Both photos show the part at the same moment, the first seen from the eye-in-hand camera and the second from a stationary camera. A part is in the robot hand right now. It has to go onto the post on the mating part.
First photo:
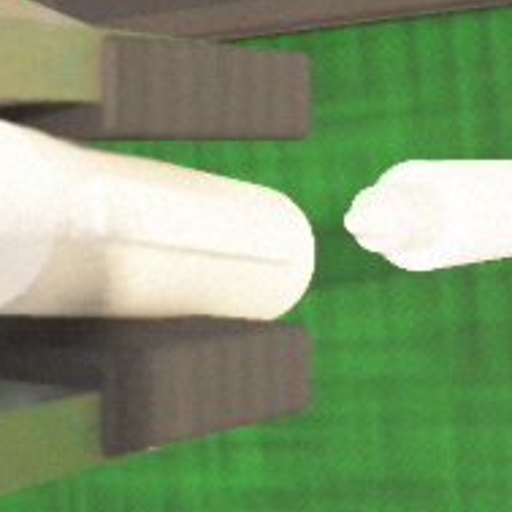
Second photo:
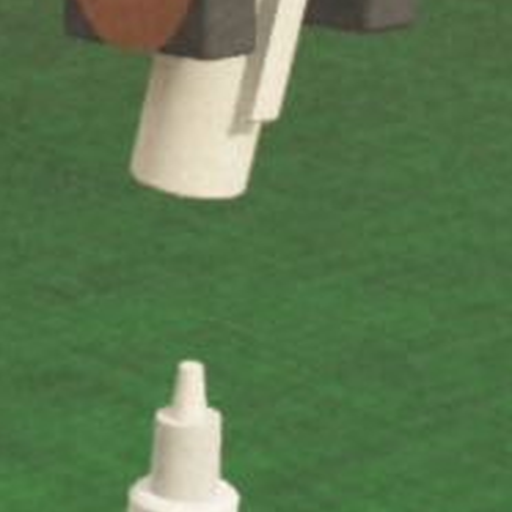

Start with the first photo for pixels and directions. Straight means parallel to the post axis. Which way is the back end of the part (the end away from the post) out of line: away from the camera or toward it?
Toward it
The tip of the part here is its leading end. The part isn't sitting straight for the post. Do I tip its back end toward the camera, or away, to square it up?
Away
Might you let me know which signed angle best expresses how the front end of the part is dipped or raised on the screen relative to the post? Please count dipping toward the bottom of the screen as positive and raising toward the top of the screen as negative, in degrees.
+6°
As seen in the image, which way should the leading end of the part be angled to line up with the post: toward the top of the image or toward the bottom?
top
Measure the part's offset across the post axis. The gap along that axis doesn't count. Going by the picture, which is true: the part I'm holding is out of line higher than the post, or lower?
lower
